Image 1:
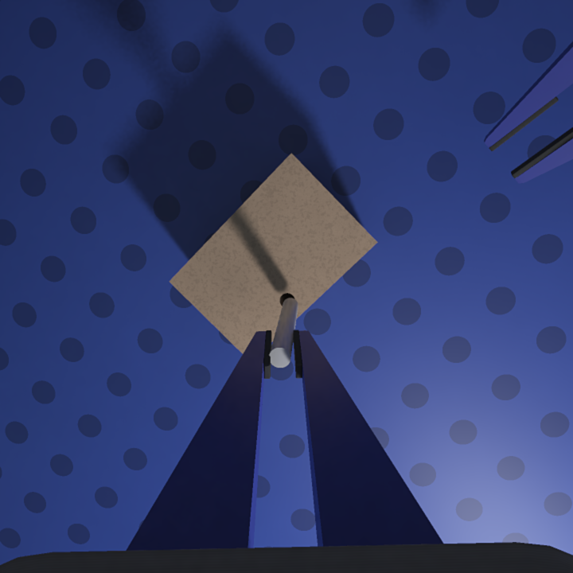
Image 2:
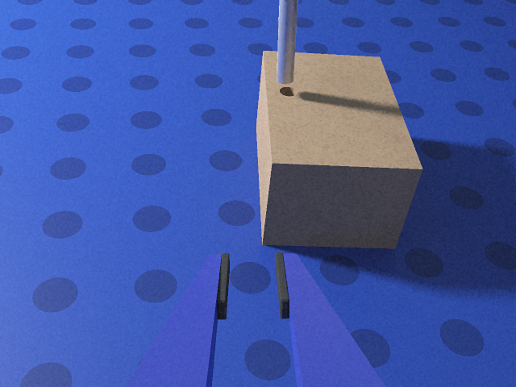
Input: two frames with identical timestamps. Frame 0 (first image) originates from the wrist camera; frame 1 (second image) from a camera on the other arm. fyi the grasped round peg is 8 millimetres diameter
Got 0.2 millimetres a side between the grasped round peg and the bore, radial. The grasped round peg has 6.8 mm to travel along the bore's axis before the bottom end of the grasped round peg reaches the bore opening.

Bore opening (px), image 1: (287, 300)
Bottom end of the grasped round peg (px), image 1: (290, 305)
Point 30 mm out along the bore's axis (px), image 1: (281, 313)
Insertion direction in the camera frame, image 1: [0.09, -0.17, 0.98]
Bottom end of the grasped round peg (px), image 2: (285, 79)
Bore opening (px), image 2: (288, 91)
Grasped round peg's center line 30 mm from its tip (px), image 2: (287, 18)
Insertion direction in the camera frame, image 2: [-0.08, 0.74, 0.67]
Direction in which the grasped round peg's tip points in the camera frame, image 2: [-0.01, 0.77, 0.64]
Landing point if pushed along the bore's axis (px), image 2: (283, 92)
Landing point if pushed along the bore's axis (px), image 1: (291, 302)
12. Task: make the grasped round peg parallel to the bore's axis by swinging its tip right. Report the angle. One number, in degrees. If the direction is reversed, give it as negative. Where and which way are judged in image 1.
1
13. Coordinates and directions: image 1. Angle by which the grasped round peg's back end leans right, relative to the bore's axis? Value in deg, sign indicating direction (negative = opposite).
1
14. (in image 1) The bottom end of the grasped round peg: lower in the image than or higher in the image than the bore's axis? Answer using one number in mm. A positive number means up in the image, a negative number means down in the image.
-1
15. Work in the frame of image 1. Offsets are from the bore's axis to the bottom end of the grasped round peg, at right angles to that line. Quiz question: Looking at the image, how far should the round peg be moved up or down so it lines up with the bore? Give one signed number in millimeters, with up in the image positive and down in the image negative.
+1 mm
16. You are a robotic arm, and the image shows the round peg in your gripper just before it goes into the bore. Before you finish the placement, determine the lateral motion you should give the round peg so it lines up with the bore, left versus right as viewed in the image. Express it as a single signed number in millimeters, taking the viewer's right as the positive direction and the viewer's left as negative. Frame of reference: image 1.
-2 mm
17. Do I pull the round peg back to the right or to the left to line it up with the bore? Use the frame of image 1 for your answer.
left
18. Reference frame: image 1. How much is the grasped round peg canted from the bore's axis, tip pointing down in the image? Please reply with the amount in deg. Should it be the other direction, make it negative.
-4
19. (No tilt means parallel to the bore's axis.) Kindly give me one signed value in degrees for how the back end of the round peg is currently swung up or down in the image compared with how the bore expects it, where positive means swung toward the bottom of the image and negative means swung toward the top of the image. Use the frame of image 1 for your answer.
+4°
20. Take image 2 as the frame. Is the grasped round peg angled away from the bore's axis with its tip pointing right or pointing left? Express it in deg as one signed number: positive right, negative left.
4
